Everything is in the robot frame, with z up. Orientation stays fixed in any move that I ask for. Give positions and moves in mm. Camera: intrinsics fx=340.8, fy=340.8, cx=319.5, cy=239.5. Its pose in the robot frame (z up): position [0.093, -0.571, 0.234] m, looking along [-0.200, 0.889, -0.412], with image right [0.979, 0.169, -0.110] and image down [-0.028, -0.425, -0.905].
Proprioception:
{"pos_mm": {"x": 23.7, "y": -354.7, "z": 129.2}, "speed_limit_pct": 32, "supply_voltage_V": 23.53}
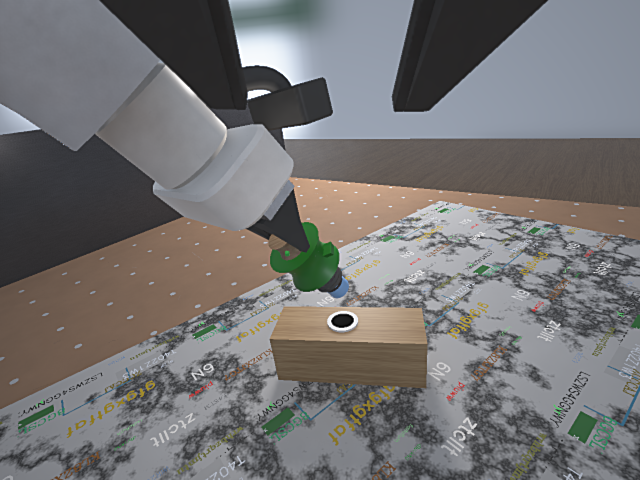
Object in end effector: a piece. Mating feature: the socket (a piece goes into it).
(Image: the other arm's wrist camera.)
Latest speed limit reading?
32%
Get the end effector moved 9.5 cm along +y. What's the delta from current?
{"x": 0.0, "y": 95.0, "z": 0.0}
